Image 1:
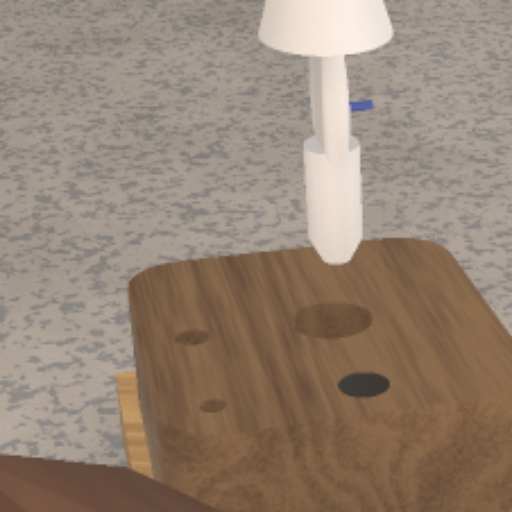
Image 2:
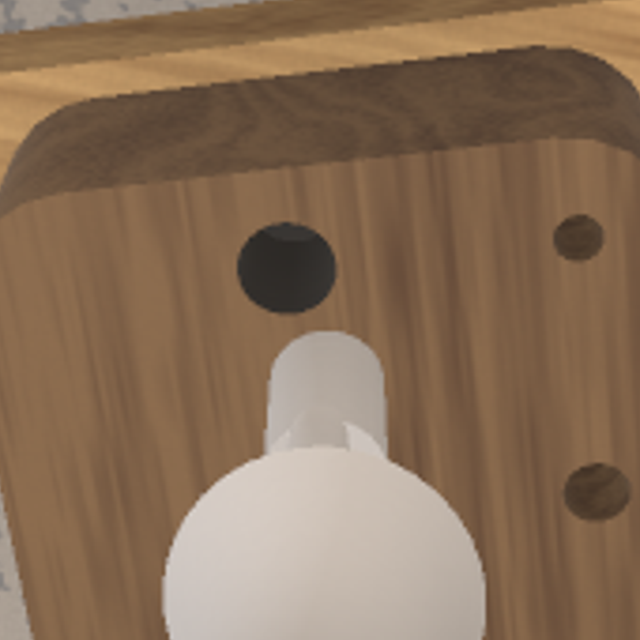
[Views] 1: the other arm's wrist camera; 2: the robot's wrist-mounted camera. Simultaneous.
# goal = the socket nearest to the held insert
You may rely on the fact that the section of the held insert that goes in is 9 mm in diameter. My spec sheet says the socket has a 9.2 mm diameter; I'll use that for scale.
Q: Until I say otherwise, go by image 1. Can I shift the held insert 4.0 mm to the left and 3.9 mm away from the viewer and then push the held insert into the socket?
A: No. That move goes the wrong way. Tilt the held insert's back end 3° away from the viewer, pivoting on its tip. Shift the held insert 4.0 mm to the right and 3.9 mm away from the viewer. Then guide it straight in.
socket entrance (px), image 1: (363, 384)
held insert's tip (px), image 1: (336, 257)
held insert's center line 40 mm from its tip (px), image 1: (325, 24)
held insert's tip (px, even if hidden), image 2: (327, 362)
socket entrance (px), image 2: (286, 269)
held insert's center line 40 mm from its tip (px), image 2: (324, 615)
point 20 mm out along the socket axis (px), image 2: (277, 365)
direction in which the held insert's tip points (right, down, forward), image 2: [0.06, -0.42, 0.90]
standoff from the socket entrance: 26.5 mm
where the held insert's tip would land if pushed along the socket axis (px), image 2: (333, 234)
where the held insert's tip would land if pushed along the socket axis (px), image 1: (341, 396)
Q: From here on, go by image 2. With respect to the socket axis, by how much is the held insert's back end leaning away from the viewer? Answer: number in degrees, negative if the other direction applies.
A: -3
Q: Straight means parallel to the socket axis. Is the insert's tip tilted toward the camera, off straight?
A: No.
